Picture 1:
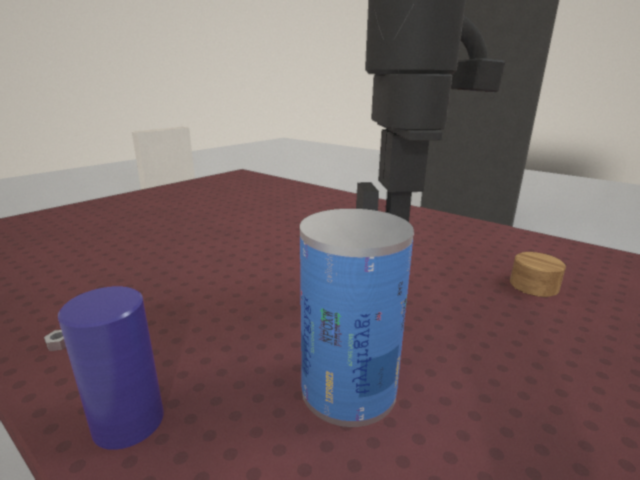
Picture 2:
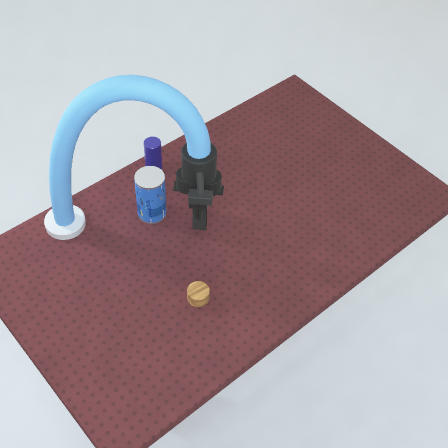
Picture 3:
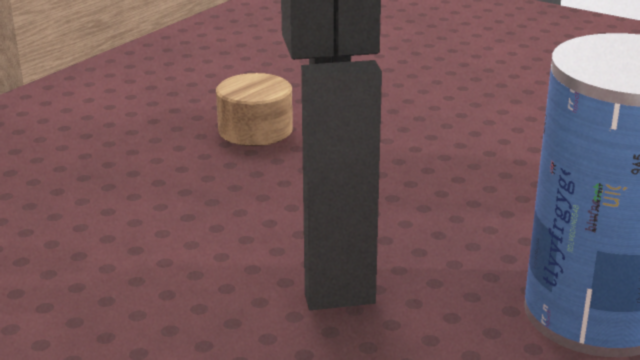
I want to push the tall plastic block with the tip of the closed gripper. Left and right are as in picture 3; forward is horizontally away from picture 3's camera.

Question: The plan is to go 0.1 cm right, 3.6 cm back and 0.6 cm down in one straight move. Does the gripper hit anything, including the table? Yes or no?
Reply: Yes
